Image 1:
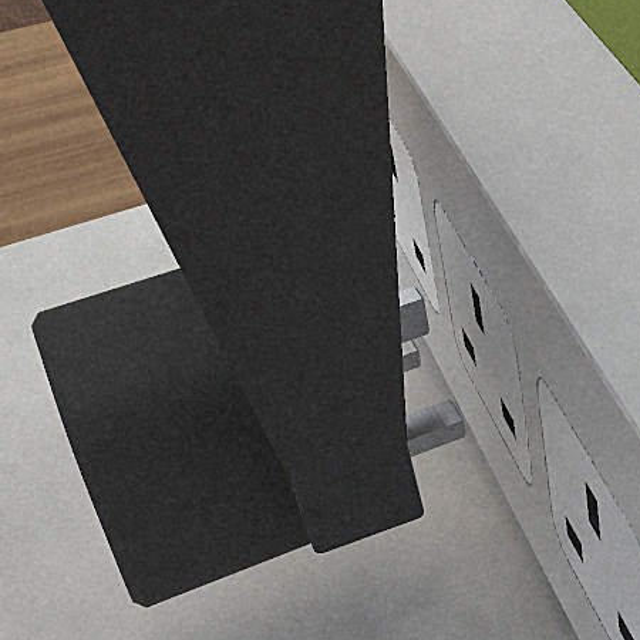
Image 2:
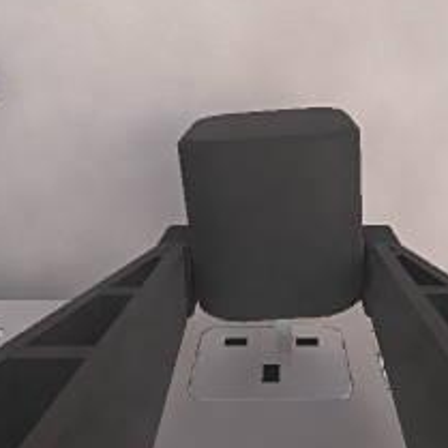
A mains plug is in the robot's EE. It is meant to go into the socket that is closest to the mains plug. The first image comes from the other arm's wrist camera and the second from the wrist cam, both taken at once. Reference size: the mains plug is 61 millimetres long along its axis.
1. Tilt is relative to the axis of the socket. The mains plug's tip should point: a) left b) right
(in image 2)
a

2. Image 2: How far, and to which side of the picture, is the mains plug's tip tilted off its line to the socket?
4° to the right

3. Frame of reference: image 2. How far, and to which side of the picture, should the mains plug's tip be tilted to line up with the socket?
4° to the left

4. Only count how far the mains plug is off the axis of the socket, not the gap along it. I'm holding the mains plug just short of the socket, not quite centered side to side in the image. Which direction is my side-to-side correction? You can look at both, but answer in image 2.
Leftward.
